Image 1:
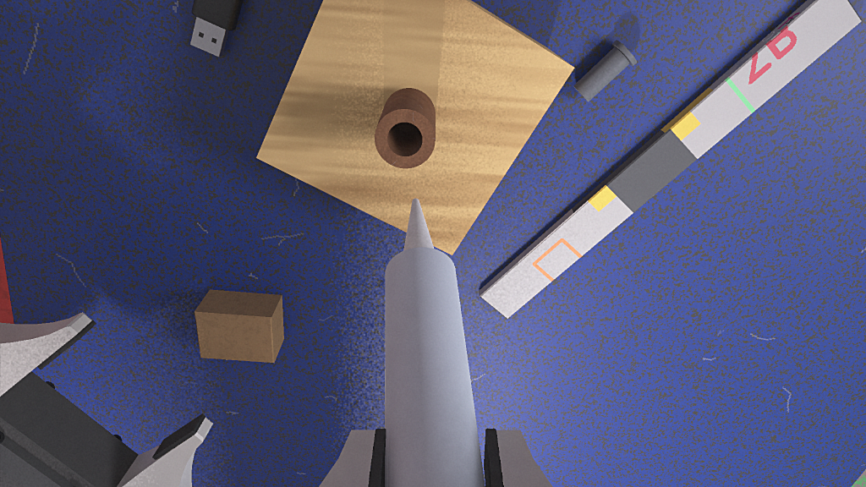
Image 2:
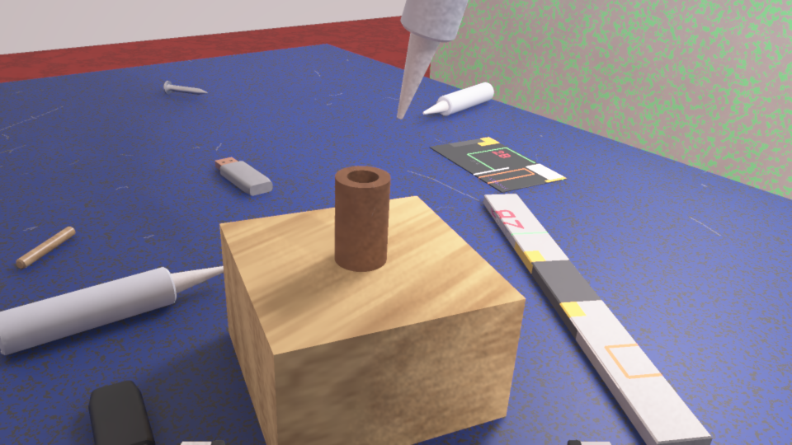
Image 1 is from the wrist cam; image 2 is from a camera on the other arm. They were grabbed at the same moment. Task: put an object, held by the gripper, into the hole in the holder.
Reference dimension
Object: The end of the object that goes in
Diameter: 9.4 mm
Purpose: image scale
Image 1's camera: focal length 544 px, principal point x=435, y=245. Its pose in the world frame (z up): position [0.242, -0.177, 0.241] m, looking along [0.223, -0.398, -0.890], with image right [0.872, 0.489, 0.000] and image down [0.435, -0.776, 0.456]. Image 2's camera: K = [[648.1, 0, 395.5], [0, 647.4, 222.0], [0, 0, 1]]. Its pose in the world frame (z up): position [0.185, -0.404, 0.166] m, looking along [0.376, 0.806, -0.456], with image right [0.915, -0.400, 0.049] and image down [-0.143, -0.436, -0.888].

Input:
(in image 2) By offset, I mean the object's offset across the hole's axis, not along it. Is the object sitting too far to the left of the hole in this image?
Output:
No
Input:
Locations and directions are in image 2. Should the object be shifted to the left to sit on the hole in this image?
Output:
Yes
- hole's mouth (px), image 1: x=404, y=139
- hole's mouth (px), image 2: x=363, y=176
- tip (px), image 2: x=399, y=117
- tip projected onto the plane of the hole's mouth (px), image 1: x=417, y=174
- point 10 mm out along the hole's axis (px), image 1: x=403, y=149
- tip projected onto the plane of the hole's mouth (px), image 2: x=396, y=182
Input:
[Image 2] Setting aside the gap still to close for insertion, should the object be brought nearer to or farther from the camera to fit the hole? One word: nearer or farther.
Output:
farther
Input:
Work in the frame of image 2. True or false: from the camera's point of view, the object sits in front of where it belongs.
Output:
True
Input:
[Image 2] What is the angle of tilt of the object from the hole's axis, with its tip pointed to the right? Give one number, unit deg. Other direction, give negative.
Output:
-13
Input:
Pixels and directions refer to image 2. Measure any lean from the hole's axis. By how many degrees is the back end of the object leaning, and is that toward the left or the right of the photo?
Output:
13°, toward the right.
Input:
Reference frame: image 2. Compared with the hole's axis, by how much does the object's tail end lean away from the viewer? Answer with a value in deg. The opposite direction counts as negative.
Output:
-5
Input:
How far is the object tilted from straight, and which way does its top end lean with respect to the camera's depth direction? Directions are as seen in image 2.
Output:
5 degrees, top end toward the camera
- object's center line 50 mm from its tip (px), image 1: x=425, y=346
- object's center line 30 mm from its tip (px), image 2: x=429, y=23
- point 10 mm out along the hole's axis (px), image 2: x=363, y=147
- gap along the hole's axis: 22 mm
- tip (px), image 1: x=415, y=201
